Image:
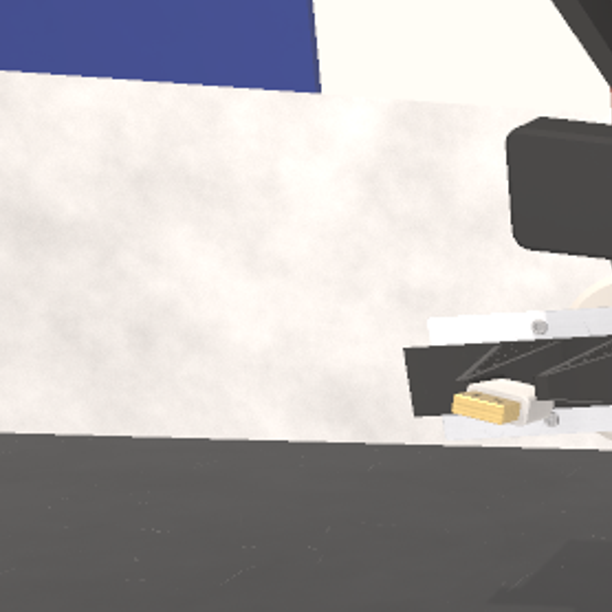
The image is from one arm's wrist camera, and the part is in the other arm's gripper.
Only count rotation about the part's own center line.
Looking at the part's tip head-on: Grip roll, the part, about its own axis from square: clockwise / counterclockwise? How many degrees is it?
17 deg clockwise
